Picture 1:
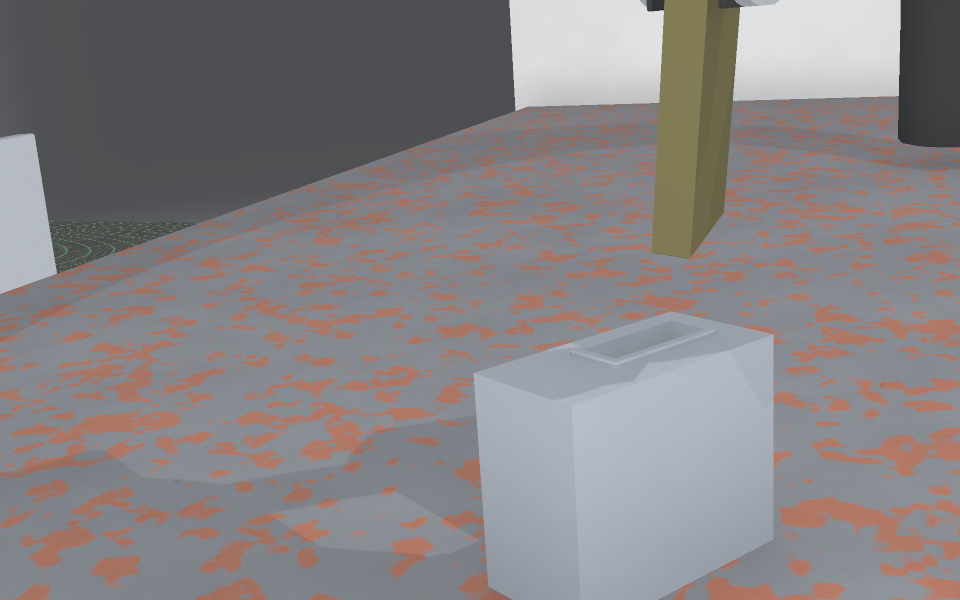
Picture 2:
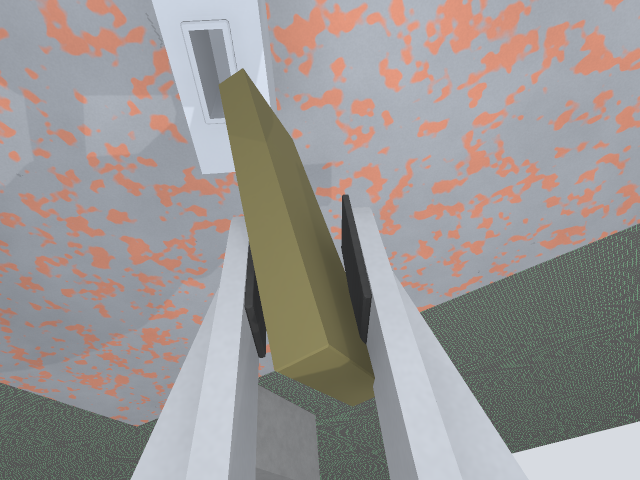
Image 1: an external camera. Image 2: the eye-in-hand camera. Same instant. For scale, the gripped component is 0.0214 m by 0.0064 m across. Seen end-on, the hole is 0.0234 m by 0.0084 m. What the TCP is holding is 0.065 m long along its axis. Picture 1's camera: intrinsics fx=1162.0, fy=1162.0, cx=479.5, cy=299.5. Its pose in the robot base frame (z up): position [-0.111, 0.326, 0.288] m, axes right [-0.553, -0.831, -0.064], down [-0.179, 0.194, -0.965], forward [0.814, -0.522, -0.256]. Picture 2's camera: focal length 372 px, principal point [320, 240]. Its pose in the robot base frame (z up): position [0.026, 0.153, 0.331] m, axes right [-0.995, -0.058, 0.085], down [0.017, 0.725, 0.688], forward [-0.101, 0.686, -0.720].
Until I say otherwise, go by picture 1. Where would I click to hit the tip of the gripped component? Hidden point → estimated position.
[688, 232]
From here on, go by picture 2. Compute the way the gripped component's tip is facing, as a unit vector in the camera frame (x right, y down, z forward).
[-0.26, -0.72, 0.64]
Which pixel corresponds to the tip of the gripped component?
[258, 113]
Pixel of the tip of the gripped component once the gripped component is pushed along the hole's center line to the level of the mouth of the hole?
[261, 79]
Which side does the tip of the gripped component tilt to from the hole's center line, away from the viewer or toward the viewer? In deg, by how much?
1 degree toward
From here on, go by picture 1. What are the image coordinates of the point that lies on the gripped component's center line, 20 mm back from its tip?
[696, 118]
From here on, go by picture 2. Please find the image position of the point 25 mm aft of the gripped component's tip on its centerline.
[279, 179]
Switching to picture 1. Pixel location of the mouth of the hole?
[644, 338]
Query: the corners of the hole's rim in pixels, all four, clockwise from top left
[582, 349], [671, 320], [705, 328], [615, 358]
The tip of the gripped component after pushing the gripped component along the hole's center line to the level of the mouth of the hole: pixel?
[691, 353]
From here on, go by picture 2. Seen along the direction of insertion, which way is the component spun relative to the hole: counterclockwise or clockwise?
It's spun counterclockwise.
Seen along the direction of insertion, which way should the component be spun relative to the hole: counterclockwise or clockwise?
It should be spun clockwise.
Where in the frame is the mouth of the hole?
[215, 77]
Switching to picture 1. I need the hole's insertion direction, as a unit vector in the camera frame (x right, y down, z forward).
[0.06, 0.96, 0.26]
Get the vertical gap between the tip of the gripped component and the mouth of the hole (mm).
21.4
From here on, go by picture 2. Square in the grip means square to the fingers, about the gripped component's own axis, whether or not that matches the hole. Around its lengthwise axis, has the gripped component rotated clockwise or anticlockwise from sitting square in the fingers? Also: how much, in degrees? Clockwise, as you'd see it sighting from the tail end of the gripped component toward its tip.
26 degrees anticlockwise
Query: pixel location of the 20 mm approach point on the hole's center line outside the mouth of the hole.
[205, 109]
